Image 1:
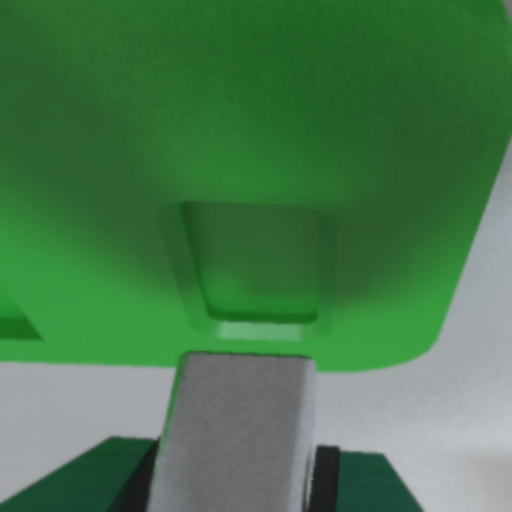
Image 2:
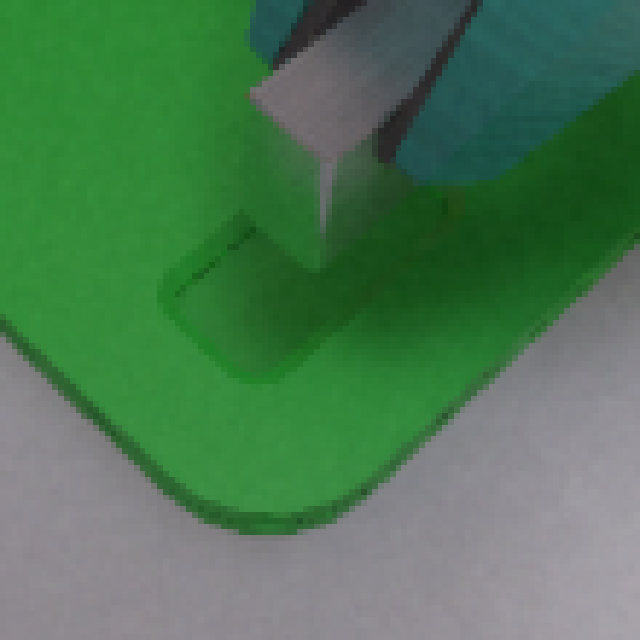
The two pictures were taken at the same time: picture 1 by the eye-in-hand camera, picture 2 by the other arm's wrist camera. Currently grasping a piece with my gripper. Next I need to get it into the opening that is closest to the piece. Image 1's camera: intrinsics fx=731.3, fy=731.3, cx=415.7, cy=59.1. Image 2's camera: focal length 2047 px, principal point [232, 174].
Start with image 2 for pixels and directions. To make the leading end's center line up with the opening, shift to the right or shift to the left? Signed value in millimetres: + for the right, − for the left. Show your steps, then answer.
Leading end at [370, 162], opening at [314, 246]
Gap along the axis ≈ 15.1 mm
Pushed straight in, it lands at [360, 234]
Its miss has a component of 43.9 px to the right
Scale that way ≈ 8.95 px/mm
Offset = 43.9 / 8.95 = 4.9 mm
Answer: -4.9

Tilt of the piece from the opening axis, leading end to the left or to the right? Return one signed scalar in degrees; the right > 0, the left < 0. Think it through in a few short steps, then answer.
Leading end at [370, 162]
20 mm back along its center line: [390, 47]
If it were straight, that would be at [386, 52]
The difference has a component of 3.8 px to the right
At about 10.25 px/mm, that's 3.8 / 10.25 = 0.4 mm
Its rear end leans asin(0.4 / 20) = 1° that way, so its leading end points to the left
Answer: -1

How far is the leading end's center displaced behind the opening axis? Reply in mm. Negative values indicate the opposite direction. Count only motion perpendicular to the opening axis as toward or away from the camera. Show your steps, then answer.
Image 2: leading end at [370, 162], opening at [314, 246]
Image 1: leading end at [256, 409], opening at [255, 282]
Let g be the gap along the axis, d the offset away from image 2's camera, and s the offset to the right in image 2
s ≈ 4.9 mm
In image 2 it looks 9.5 mm out along the axis: 0.5 g + 0.86 d - 0.02 s = 9.5
In image 1 it looks 11.8 mm out along the axis: 0.92 g - 0.29 d - 0.28 s = 11.8
Solving: g = 15.1 mm, d = 2.4 mm
Answer: 2.4

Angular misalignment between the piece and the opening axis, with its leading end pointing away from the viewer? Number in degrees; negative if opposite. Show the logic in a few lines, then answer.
Leading end at [370, 162]
20 mm back along its center line: [390, 47]
If it were straight, that would be at [386, 52]
The difference has a component of 5.3 px away from the viewer
At about 8.3 px/mm, that's 5.3 / 8.3 = 0.6 mm
Its rear end leans asin(0.6 / 20) = 2° that way, so its leading end points toward the viewer
Answer: -2

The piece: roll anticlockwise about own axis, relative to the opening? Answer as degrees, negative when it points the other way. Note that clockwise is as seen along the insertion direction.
0

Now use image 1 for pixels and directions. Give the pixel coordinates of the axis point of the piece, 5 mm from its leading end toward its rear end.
[248, 466]

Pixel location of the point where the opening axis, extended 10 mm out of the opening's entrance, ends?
[242, 371]

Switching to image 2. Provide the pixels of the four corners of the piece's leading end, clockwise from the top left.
[239, 208], [424, 59], [497, 117], [312, 272]

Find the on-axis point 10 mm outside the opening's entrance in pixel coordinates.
[319, 199]

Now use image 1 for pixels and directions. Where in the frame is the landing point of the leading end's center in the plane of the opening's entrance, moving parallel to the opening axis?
[275, 264]

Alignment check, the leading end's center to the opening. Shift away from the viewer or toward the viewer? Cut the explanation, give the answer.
away
